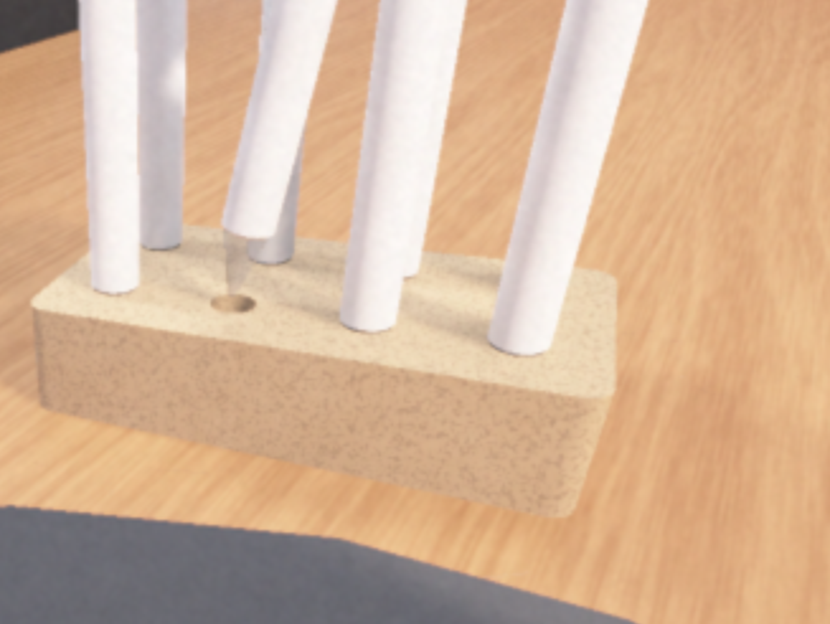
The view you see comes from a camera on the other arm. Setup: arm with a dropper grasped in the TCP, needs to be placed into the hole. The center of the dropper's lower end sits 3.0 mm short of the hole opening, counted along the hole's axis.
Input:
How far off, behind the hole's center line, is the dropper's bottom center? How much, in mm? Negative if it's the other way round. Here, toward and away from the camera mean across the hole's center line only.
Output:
-1

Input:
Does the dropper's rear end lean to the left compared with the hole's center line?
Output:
No

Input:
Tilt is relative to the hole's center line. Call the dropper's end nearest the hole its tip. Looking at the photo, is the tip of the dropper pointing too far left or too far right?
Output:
It's pointing too far left.

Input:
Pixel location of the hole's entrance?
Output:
(233, 303)

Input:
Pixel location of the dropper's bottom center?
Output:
(231, 294)

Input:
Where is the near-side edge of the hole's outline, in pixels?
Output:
(232, 313)

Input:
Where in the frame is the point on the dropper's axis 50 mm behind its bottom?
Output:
(285, 75)

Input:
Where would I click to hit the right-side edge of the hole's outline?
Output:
(257, 304)

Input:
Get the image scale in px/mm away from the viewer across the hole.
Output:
1.7

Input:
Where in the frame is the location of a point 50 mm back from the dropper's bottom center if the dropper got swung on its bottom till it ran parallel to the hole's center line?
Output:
(242, 72)

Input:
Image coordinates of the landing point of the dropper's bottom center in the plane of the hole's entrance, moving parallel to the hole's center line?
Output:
(230, 306)
